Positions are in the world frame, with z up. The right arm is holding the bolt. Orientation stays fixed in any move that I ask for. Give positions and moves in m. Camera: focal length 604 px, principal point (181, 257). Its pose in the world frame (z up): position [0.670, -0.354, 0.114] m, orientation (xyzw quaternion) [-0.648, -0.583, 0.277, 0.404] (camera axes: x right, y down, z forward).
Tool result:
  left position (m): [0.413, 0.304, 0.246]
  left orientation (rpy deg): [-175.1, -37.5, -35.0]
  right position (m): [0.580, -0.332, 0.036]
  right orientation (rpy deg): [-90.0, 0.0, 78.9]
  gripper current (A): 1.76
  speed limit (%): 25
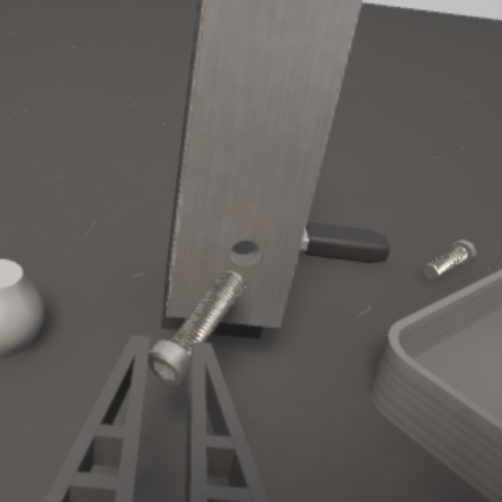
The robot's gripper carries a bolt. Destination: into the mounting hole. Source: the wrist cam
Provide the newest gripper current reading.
1.76 A
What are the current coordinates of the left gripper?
[0.413, 0.304, 0.246]
